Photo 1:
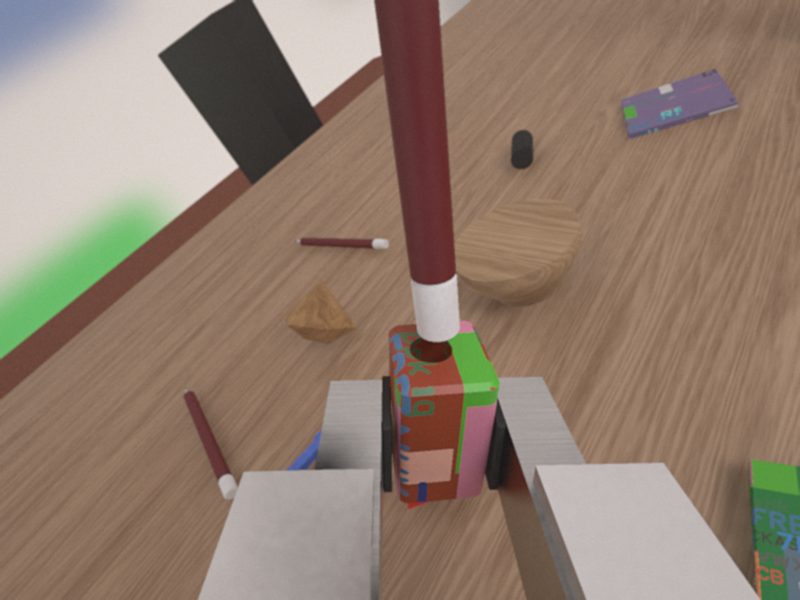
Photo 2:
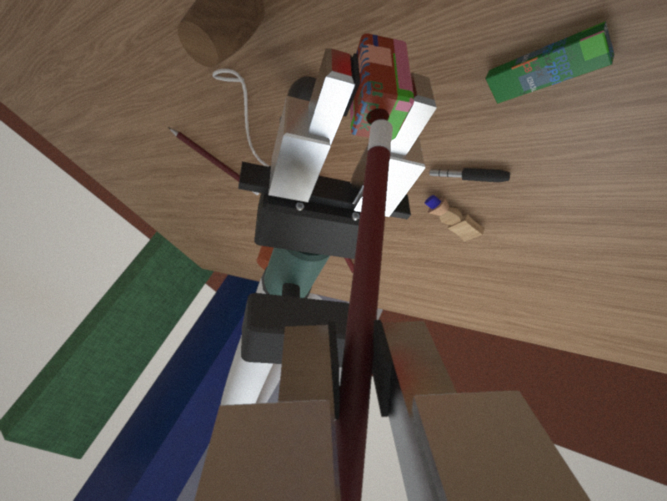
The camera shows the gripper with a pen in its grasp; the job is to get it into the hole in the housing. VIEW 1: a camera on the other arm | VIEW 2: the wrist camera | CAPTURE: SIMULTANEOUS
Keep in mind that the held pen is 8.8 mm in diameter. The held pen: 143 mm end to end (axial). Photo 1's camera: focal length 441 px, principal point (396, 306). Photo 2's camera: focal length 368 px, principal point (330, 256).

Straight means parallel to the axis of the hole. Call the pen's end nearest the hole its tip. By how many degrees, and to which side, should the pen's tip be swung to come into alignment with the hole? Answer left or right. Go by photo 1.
7 degrees, left
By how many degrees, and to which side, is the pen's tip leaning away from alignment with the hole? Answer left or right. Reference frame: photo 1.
7 degrees, right
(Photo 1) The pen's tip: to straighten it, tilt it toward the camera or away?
Toward, by 3°.
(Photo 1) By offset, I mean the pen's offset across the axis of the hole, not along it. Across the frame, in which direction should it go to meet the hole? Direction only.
left
